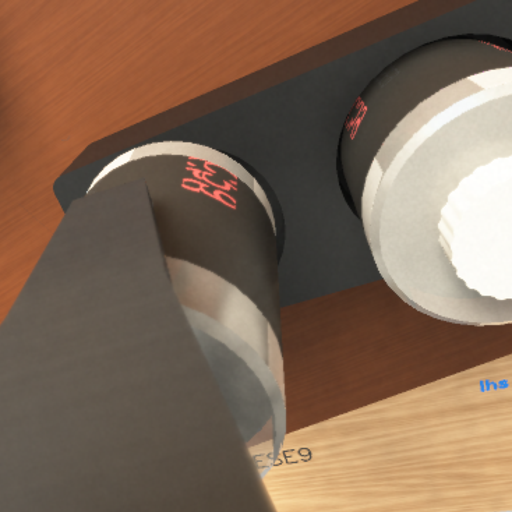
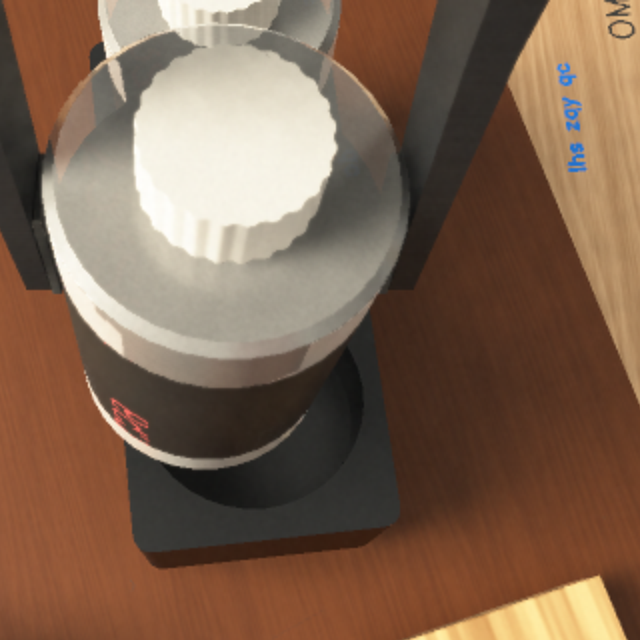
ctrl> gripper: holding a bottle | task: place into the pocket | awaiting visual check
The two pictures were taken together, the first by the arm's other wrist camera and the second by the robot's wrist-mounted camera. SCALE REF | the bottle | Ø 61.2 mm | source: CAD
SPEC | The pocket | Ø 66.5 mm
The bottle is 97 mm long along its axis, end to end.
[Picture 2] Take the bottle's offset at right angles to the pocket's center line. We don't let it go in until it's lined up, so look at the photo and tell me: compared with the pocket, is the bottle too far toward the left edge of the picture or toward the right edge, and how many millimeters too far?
Toward the left edge, 13.9 mm
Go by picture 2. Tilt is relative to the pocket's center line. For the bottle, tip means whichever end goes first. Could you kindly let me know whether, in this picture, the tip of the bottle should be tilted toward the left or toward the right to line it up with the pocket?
The tip should be tilted toward the right.
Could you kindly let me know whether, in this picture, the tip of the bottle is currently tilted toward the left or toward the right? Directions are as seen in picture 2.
The tip is tilted toward the left.
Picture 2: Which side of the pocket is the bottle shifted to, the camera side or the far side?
The far side, 1.1 mm.
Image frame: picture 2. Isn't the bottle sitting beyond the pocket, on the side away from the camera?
Yes
